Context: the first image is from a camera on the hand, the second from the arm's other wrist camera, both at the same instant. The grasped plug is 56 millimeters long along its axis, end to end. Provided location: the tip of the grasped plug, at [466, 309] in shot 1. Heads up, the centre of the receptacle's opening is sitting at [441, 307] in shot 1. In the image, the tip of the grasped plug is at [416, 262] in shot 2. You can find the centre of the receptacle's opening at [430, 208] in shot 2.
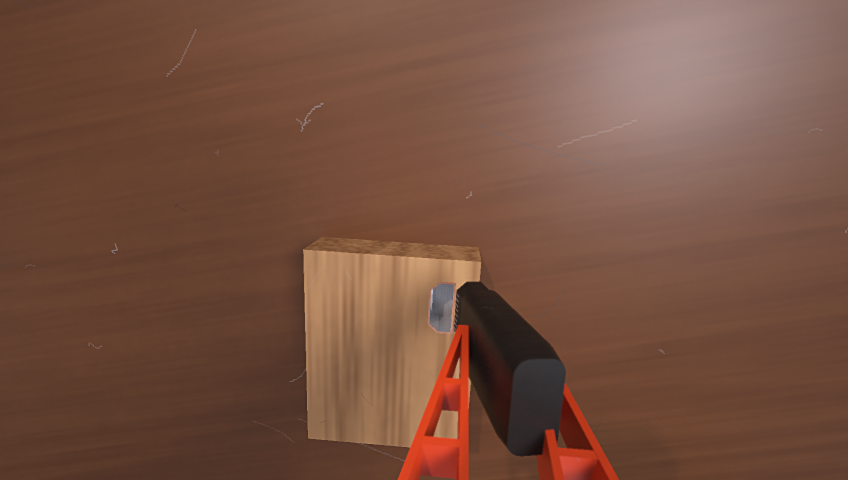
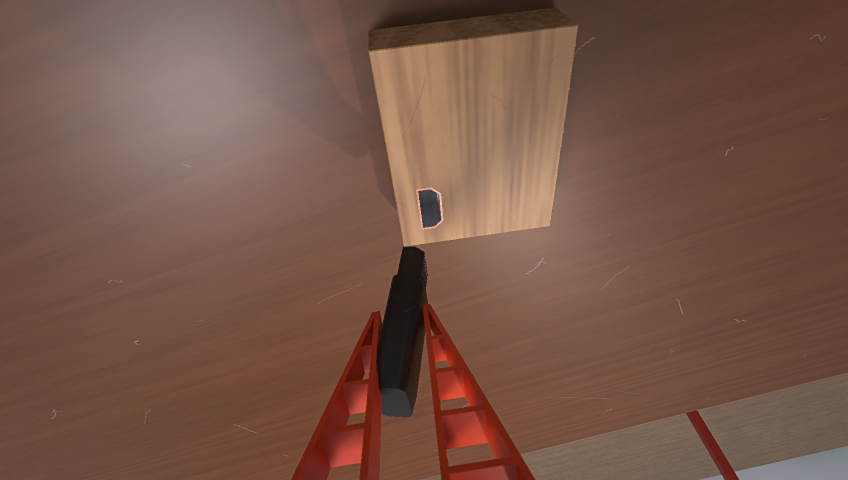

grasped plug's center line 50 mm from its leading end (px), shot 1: [525, 392]
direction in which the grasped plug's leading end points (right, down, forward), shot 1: [-0.17, -0.20, 0.97]
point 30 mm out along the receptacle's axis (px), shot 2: [439, 258]
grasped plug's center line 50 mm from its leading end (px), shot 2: [395, 385]
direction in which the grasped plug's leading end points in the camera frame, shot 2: [0.10, -0.73, 0.68]
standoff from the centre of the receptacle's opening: 21.5 mm
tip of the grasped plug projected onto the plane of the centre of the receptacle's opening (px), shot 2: [412, 228]
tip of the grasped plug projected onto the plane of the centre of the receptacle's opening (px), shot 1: [466, 287]
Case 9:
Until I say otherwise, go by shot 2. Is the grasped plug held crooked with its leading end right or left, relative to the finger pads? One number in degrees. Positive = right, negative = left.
13
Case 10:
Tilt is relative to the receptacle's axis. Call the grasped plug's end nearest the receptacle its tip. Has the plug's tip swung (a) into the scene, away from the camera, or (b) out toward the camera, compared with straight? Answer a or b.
b
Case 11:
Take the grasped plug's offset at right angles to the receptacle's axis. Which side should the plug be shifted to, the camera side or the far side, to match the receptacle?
The camera side, 8.7 mm.
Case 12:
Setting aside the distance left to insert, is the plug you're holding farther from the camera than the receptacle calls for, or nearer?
Farther
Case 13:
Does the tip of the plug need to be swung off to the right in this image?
No.
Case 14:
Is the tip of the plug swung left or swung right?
It's swung right.
